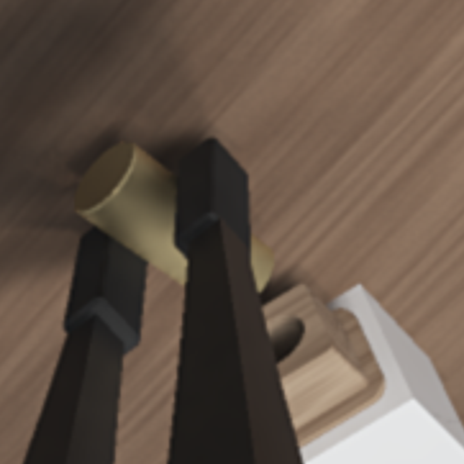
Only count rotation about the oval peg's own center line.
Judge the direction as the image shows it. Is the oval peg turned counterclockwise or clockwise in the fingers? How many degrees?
17° counterclockwise
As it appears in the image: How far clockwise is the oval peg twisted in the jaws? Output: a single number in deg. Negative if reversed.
-17
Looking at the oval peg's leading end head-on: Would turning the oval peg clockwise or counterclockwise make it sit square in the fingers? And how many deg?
17° counterclockwise
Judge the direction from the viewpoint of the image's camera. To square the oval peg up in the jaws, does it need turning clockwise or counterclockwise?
clockwise
